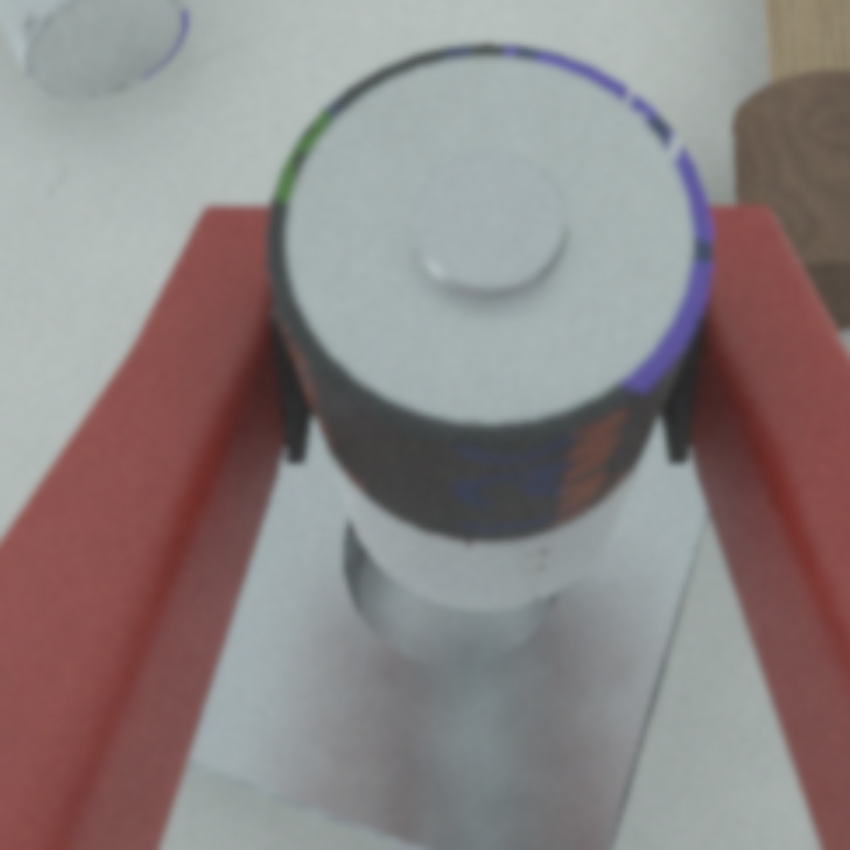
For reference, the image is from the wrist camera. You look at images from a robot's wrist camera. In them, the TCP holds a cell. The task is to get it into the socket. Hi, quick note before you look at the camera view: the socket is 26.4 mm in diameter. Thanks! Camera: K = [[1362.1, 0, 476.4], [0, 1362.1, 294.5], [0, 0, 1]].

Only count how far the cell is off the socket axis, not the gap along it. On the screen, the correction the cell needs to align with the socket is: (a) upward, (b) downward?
(a) upward
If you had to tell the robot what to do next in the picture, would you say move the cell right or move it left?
I'd say move it left.
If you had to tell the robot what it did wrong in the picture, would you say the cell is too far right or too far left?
I'd say it's too far right.
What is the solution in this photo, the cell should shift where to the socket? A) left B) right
A
